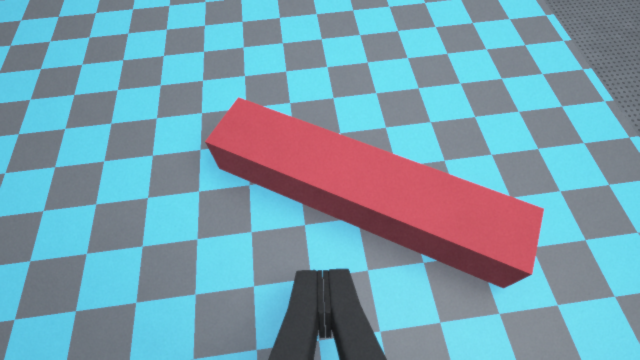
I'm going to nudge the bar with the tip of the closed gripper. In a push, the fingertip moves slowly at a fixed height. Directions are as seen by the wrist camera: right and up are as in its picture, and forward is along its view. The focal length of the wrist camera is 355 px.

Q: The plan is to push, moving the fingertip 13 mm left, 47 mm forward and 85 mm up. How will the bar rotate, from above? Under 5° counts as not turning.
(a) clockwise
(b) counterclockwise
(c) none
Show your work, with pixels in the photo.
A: The push goes from (323, 281) to (298, 94).
In the photo, it goes mostly up.
The center of mass is at (361, 186).
The push's line passes left of the center of mass.
Pushing up, left of the center of mass, turns it clockwise.
Answer: a
